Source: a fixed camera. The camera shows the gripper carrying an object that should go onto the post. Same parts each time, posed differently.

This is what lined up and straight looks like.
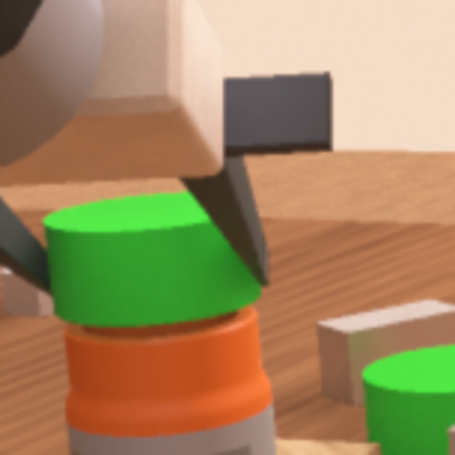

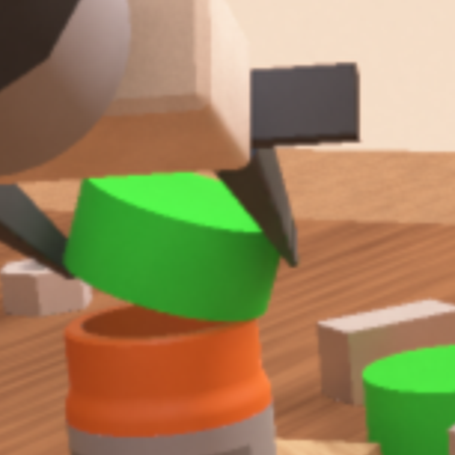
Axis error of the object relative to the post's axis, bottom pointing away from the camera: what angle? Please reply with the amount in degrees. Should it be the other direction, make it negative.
5

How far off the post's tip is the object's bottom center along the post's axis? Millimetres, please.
9.3 mm

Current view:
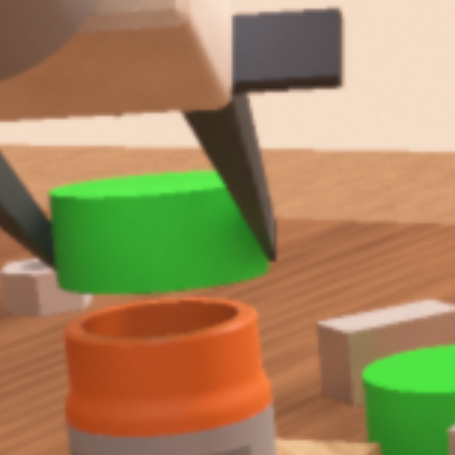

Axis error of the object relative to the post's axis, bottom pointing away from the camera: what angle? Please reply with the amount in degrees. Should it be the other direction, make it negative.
-3

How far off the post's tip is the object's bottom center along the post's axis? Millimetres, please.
12.3 mm

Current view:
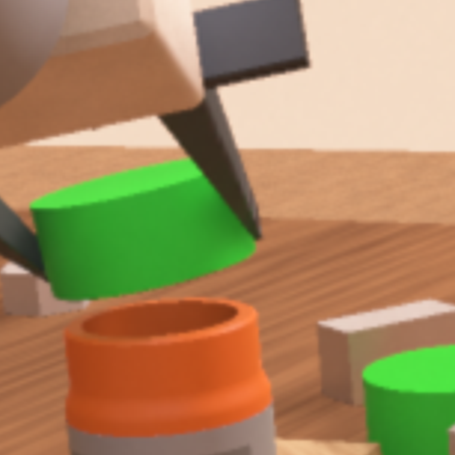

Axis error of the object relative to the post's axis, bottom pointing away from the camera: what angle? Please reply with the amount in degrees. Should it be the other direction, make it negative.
-2

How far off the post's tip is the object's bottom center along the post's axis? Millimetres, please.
12.6 mm

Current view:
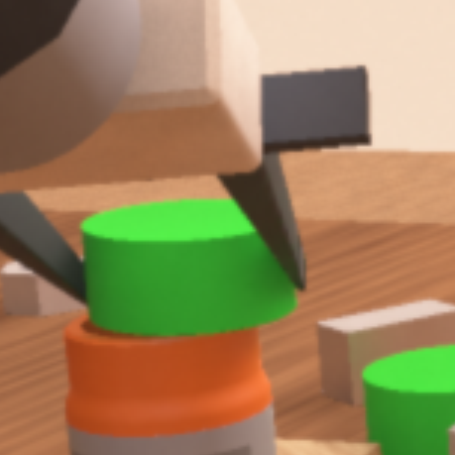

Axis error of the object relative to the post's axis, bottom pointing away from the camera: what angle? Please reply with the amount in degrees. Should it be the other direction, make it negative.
1

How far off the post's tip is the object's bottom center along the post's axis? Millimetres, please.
1.7 mm

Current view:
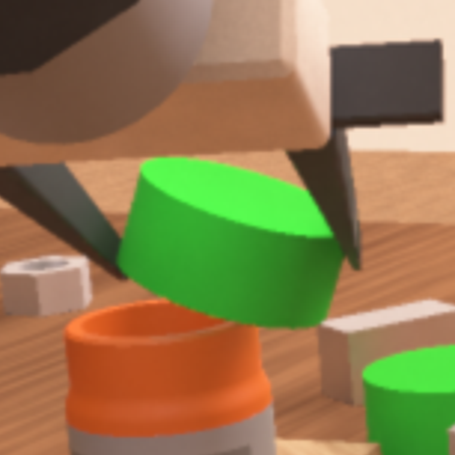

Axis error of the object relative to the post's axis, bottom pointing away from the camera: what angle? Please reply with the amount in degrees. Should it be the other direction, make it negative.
6

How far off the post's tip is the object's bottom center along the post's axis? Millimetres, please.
12.0 mm

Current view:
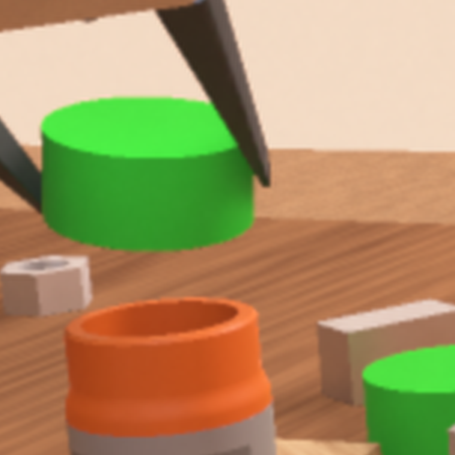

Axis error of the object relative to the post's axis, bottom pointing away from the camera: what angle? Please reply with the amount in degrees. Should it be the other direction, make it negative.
9

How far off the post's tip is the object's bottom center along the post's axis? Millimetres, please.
27.4 mm

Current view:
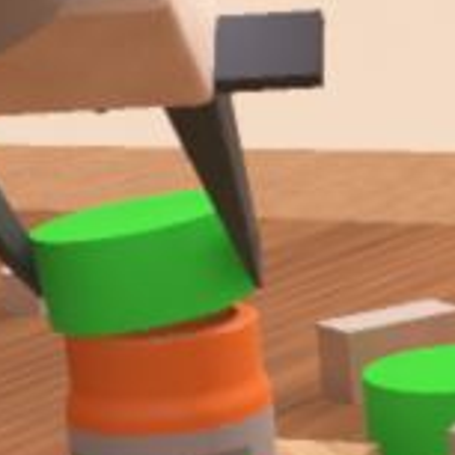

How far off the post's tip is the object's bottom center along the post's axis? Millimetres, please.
4.6 mm
